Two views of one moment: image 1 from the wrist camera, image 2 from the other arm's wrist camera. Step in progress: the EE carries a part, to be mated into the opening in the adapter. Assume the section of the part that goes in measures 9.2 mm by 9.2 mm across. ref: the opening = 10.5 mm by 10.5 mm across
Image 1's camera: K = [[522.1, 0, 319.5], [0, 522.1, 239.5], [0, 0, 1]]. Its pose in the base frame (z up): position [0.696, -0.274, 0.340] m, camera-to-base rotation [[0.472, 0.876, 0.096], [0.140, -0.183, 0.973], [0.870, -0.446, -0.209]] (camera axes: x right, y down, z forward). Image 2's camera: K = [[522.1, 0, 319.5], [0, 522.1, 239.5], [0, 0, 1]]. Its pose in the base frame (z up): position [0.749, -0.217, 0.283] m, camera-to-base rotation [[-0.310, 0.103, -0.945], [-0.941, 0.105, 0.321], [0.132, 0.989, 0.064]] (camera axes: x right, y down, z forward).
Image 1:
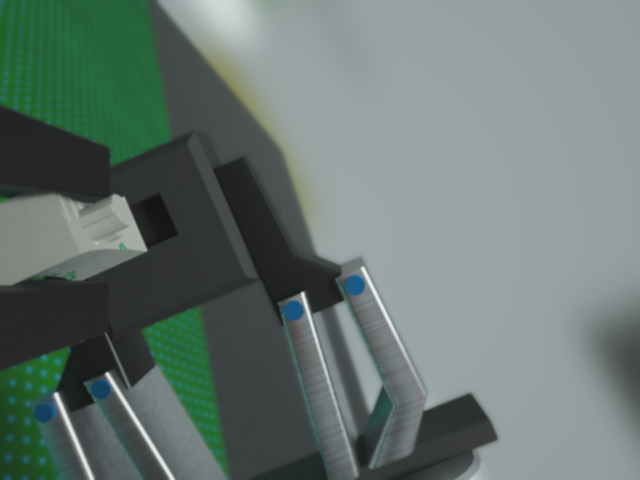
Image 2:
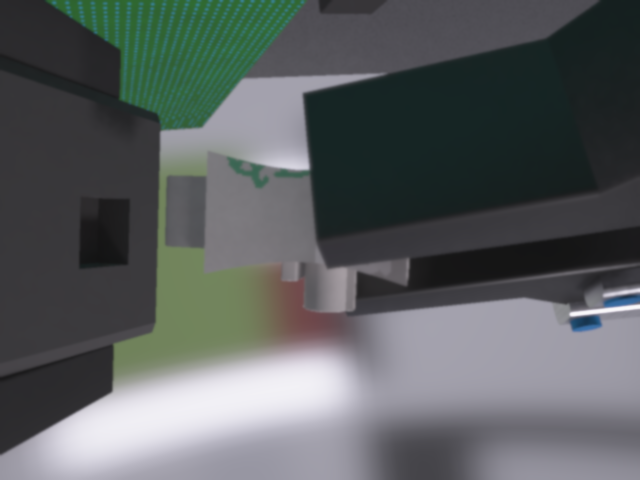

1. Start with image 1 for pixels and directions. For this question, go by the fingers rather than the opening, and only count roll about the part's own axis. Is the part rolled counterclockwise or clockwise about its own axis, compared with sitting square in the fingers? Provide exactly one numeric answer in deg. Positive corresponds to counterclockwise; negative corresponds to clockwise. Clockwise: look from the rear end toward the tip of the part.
+24
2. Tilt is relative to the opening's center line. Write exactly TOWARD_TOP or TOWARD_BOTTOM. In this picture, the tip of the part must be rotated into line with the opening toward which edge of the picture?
TOWARD_TOP
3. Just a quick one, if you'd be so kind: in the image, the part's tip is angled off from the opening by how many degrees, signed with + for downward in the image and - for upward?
+7°
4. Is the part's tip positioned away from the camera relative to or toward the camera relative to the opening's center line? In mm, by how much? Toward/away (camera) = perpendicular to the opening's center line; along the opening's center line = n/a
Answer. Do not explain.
Away, 3.0 mm
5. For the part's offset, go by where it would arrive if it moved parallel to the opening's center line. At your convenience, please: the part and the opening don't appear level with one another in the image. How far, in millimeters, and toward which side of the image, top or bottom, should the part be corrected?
Toward the top, 1.7 mm
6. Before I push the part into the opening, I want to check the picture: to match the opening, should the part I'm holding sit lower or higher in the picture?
higher
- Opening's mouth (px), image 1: [148, 222]
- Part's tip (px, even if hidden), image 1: [114, 240]
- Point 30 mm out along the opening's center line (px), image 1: [88, 237]
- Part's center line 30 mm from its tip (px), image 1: [21, 239]
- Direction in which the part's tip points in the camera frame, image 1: [0.06, 0.00, 1.00]
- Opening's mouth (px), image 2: [106, 231]
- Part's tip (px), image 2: [180, 211]
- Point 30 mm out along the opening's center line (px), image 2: [295, 239]
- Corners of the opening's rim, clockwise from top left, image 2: [80, 193], [130, 198], [128, 265], [78, 269]
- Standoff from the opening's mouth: 13.5 mm
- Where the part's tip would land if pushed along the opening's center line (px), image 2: [100, 209]
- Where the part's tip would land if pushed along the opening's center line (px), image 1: [138, 233]
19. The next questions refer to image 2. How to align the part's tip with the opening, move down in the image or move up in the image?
Down
